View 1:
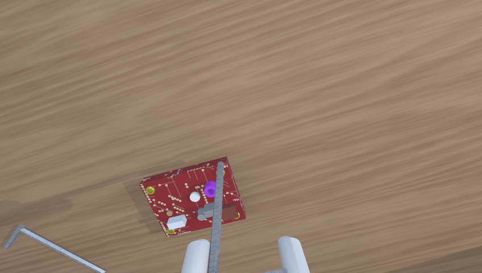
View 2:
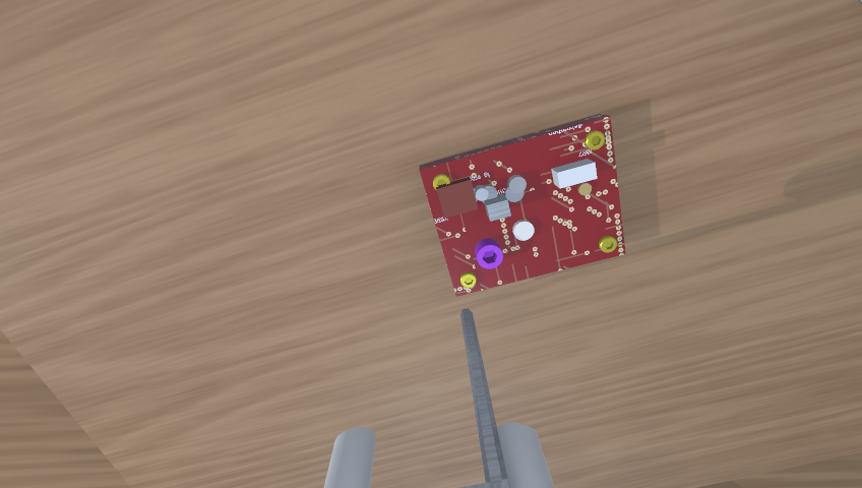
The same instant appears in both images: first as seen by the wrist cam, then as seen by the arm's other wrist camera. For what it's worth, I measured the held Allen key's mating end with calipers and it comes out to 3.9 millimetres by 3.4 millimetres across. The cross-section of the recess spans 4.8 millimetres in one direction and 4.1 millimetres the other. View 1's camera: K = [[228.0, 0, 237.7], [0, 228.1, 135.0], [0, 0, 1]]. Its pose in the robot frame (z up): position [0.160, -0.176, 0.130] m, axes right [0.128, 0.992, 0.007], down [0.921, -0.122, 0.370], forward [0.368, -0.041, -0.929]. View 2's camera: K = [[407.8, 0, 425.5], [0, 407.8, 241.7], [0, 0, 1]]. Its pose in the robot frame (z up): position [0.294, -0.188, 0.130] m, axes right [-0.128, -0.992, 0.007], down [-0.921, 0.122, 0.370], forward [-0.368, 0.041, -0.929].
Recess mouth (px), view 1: (210, 191)
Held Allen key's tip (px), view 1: (220, 163)
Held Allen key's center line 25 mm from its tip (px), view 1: (218, 193)
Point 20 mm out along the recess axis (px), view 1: (206, 214)
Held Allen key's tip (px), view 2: (466, 313)
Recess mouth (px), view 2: (489, 257)
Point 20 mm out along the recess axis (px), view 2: (501, 287)
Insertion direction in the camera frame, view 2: [-0.01, -0.37, 0.93]
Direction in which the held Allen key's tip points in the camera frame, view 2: [0.01, -0.28, 0.96]
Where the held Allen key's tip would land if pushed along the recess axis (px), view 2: (466, 312)
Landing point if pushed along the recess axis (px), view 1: (220, 163)
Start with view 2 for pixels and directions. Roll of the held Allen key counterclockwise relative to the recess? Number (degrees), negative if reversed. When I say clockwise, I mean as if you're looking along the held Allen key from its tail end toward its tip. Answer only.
-2
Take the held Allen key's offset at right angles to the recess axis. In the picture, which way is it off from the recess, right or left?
left
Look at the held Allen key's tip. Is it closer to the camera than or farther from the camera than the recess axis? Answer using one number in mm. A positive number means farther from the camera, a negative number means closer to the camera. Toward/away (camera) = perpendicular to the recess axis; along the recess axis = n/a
17.1
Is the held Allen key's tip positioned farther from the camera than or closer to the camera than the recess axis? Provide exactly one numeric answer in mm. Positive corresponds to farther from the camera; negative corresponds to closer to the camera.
17.1
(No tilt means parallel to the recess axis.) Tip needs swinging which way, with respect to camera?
Toward the camera.
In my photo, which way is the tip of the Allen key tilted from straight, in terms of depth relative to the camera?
Away from the camera
